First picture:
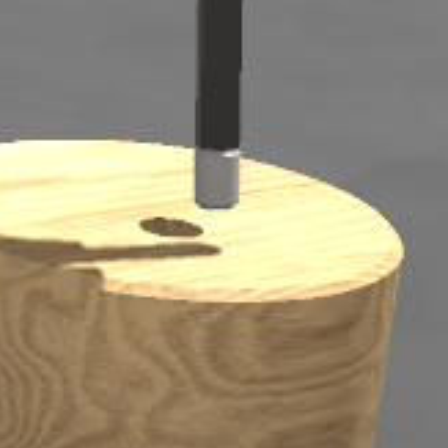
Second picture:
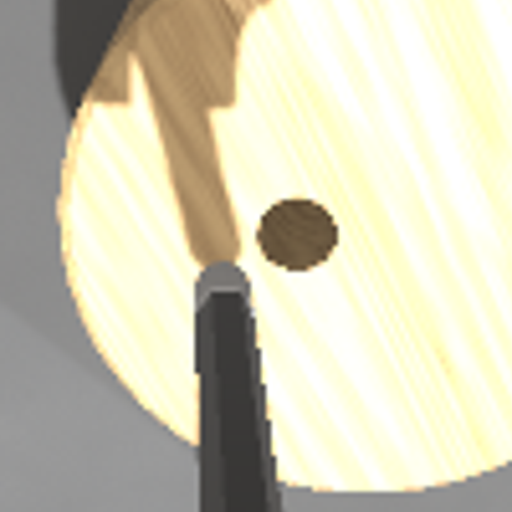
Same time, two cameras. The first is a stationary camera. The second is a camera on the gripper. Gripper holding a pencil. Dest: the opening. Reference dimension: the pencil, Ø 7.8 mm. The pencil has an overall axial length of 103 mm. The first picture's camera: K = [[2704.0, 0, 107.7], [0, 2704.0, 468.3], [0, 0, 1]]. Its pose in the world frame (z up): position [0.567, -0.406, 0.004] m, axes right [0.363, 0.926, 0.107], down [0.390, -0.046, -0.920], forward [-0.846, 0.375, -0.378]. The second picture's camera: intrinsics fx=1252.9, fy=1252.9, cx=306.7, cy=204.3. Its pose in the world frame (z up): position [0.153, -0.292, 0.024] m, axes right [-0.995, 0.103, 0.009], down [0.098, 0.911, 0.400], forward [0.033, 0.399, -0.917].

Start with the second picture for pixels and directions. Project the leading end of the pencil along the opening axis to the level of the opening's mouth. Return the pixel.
(225, 262)

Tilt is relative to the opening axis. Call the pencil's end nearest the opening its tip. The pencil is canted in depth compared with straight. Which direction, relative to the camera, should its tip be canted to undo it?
Toward the camera

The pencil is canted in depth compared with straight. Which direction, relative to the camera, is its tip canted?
Away from the camera

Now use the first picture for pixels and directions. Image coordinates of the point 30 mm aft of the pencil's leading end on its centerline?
(219, 28)

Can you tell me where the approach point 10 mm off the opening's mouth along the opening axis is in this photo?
(177, 171)

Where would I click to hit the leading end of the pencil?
(216, 206)

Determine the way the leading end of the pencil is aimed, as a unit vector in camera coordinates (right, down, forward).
[0.00, 0.95, 0.32]

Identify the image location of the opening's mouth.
(170, 227)

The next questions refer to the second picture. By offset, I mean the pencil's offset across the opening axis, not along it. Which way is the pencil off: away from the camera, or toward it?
away

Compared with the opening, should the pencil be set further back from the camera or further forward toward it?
Further forward

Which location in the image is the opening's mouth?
(297, 235)

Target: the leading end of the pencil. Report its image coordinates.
(222, 285)

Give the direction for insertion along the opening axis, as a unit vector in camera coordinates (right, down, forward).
[-0.01, -0.40, 0.92]

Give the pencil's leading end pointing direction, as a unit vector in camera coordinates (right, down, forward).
[-0.10, -0.32, 0.94]

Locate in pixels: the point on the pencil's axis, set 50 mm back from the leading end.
(239, 483)

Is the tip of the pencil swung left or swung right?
It's swung left.

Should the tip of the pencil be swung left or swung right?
It should be swung right.

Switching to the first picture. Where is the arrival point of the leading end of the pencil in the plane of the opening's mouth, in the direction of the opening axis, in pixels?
(211, 247)

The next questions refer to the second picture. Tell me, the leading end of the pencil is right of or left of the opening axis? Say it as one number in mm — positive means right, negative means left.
-9.8

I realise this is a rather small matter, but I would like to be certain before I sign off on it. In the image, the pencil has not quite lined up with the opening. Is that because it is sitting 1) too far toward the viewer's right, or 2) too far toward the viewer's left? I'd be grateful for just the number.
2

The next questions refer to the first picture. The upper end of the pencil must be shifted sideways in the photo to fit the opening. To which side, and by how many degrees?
Right, 6°

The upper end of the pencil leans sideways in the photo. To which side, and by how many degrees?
Left, 6°
